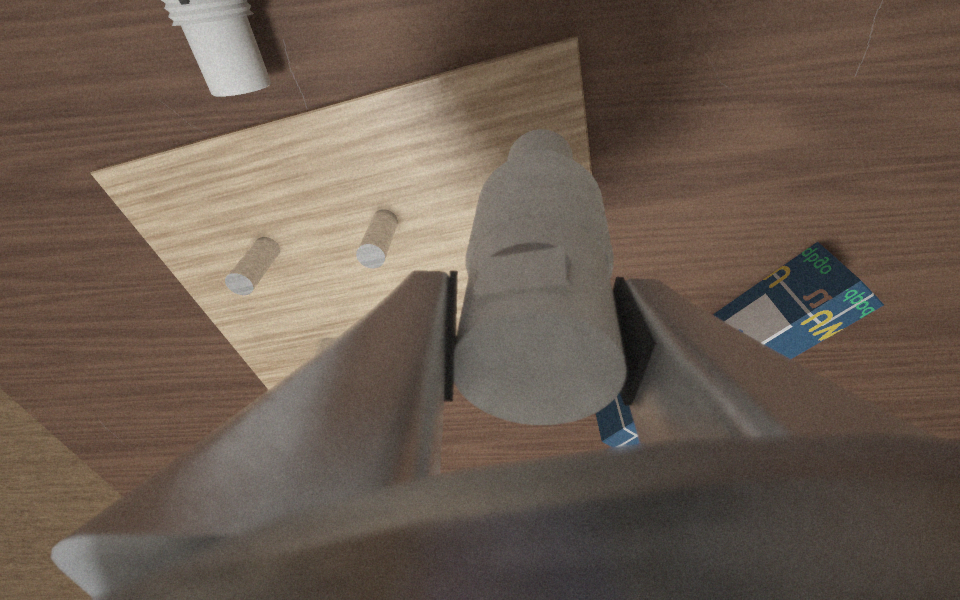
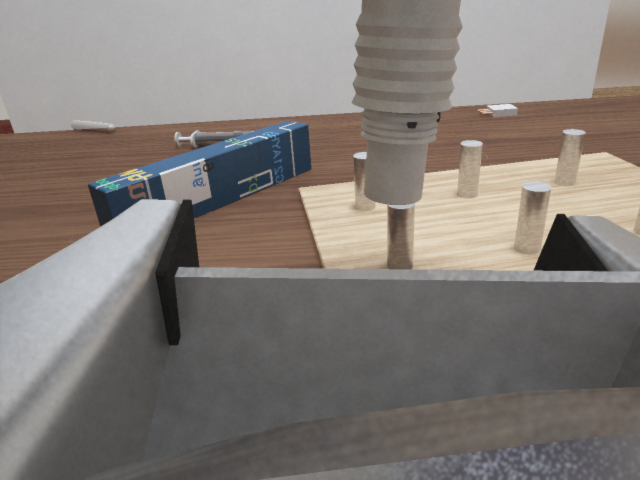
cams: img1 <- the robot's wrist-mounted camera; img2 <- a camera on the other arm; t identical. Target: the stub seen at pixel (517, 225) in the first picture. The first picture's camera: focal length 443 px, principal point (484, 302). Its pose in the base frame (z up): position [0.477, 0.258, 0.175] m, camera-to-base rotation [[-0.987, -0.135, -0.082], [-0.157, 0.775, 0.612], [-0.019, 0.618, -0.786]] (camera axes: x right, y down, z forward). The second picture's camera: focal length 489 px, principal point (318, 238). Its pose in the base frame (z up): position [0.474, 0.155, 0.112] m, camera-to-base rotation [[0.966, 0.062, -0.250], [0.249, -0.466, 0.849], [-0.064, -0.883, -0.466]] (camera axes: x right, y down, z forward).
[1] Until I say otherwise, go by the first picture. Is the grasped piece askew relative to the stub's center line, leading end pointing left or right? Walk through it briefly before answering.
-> Leading end at (539, 161)
50 mm back along its center line: (538, 265)
If it were straight, that would be at (560, 253)
The difference has a component of 23.1 px left
At about 5.02 px/mm, that's 23.1 / 5.02 = 4.6 mm
Its tail end leans asin(4.6 / 50) = 5° that way, so its leading end points right
So: right
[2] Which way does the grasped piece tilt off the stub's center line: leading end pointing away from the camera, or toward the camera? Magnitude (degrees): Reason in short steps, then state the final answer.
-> If it were straight, the grasped piece would be seen about 21° from end-on
It's seen about 24° from end-on
Its tail end leans 24 - 21 = 3° away from the camera, so its leading end points toward the camera
So: toward, 3 deg
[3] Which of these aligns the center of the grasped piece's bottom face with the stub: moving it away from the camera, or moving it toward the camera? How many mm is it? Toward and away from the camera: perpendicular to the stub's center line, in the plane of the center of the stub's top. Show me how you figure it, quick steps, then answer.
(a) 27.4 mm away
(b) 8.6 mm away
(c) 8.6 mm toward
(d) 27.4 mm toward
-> The first picture: leading end at (539, 161), stub at (517, 225)
The second picture: leading end at (392, 195), stub at (401, 203)
Let g be the gap along the axis, d the offset away from the first picture's camera, and s the offset to the right in the first picture
s ≈ 9.7 mm
In the first picture it looks -17.3 mm out along the axis: 0.47 g + 0.88 d - 0.06 s = -17.3
In the second picture it looks 2.6 mm out along the axis: 0.91 g + 0.39 d - 0.1 s = 2.6
Solving: g = 15.6 mm, d = -27.4 mm
So: a
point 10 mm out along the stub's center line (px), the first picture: (518, 239)
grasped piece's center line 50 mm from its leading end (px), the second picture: (408, 27)
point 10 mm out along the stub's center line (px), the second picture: (401, 179)
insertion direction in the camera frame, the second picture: [0.06, 0.88, 0.47]
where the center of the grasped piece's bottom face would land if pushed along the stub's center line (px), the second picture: (392, 237)
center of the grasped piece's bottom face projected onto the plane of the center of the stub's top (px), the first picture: (535, 143)
